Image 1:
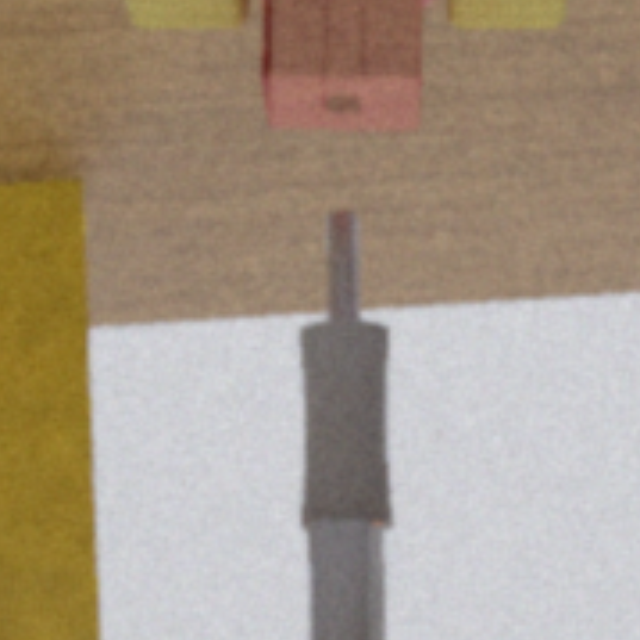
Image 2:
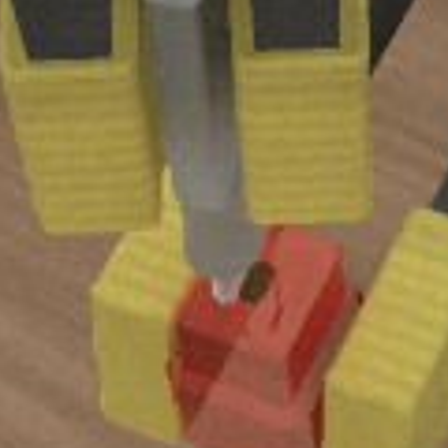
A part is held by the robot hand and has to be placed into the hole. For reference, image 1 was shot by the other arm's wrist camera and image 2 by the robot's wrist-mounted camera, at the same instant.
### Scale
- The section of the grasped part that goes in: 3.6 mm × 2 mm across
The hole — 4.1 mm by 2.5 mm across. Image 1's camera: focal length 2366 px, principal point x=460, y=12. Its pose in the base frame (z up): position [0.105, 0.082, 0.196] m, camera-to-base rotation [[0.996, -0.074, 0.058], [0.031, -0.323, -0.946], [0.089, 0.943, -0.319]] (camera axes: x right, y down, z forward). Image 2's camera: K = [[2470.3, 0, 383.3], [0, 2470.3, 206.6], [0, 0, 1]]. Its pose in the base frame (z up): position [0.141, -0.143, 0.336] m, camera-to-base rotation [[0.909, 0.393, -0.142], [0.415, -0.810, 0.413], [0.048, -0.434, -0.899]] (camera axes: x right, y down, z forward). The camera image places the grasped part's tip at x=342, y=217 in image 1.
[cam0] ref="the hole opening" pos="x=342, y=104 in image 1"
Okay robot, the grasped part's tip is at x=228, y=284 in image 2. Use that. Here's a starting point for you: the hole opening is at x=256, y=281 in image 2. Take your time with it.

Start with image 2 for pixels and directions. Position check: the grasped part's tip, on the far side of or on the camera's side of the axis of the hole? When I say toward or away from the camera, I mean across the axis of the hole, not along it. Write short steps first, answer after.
Image 2: tip at x=228, y=284, hole at x=256, y=281
Image 1: tip at x=342, y=217, hole at x=342, y=104
Let g be the gap along the axis, d the offset away from image 2's camera, and s the offset to the right in image 2
s ≈ -2.2 mm
In image 2 it looks 0.1 mm out along the axis: 0.46 g + 0.89 d + 0.01 s = 0.1
In image 1 it looks 7.5 mm out along the axis: 0.96 g - 0.23 d - 0.18 s = 7.5
Solving: g = 6.6 mm, d = -3.3 mm
Final answer: camera's side

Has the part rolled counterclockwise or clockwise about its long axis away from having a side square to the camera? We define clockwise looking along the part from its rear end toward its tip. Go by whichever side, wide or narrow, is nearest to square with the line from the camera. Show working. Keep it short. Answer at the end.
Across its tip, its midline runs from x=216, y=282 to x=241, y=287
Square to the camera, that would run from x=216, y=286 to x=241, y=283
So it's rolled about 23° clockwise
Final answer: clockwise

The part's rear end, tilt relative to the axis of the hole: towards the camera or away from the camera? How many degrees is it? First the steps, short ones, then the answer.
If it were straight, the part would be seen about 27° from end-on
It's seen about 26° from end-on
Its rear end leans 27 - 26 = 1° towards the camera, so its tip points away from the camera
Final answer: 1° towards

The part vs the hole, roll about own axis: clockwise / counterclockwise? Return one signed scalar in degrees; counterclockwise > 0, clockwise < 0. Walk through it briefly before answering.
Across its tip, its midline runs from x=216, y=282 to x=241, y=287
Matched to the hole, that would run from x=217, y=280 to x=240, y=289
So it's rolled about 10° counterclockwise
Final answer: +10

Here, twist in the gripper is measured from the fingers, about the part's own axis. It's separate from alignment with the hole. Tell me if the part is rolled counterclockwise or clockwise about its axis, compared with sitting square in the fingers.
clockwise

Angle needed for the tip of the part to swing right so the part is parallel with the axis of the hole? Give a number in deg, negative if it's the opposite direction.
+2

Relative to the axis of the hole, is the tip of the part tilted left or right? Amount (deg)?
2° left

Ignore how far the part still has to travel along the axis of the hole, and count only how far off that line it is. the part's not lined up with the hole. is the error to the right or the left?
to the left

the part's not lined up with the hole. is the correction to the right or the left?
to the right
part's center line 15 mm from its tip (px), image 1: x=345, y=441
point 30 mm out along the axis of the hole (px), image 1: x=332, y=566
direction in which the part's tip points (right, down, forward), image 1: [-0.03, -0.94, 0.33]
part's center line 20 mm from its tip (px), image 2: x=213, y=162
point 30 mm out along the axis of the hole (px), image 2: x=222, y=92
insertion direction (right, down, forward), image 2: [0.03, 0.48, 0.88]
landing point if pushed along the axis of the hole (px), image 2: x=236, y=321
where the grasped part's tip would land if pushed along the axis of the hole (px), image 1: x=344, y=121
